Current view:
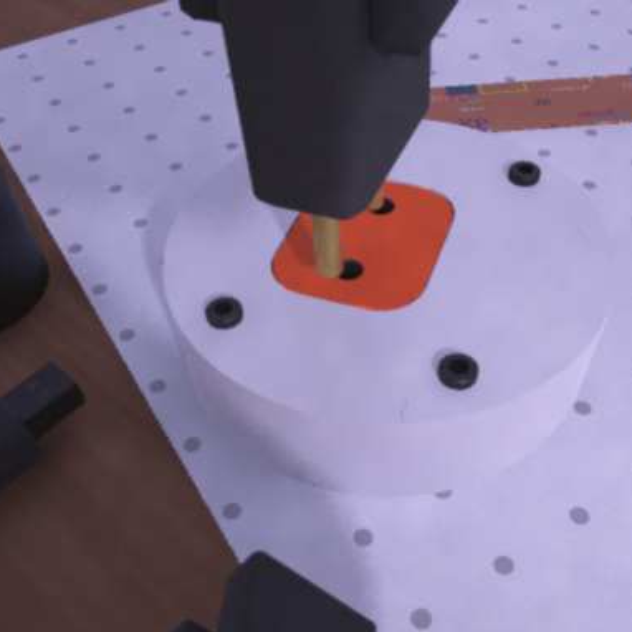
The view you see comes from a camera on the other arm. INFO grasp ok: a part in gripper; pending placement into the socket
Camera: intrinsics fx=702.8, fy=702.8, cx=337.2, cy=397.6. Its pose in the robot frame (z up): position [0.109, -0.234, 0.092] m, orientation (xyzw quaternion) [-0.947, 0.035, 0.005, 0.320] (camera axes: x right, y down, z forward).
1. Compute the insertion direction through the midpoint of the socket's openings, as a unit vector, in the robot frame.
[0.00, 0.00, -1.00]

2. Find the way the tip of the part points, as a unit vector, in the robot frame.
[0.03, -0.03, -1.00]

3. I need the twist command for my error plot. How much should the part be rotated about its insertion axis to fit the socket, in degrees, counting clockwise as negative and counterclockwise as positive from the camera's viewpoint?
3°

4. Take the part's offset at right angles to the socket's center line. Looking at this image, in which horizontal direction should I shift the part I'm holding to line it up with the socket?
To the right.

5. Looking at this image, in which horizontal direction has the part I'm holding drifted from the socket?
To the left.

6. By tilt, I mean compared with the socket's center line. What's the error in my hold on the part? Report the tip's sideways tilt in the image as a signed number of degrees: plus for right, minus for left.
2°

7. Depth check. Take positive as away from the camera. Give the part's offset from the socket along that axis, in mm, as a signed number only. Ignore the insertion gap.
-7.6

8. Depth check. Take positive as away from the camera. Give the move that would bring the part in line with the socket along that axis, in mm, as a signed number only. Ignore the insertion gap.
+7.6

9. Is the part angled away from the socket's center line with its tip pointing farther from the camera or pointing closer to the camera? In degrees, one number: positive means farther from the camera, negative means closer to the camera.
-1

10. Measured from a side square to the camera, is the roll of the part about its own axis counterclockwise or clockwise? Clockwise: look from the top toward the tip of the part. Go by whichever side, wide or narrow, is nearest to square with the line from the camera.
clockwise

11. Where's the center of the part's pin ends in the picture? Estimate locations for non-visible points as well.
[351, 236]

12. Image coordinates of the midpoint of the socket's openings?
[365, 236]

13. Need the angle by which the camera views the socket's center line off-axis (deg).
50

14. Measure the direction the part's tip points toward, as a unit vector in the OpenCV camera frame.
[0.07, 0.62, 0.78]

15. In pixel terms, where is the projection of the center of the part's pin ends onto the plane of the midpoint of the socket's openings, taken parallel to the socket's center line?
[352, 264]
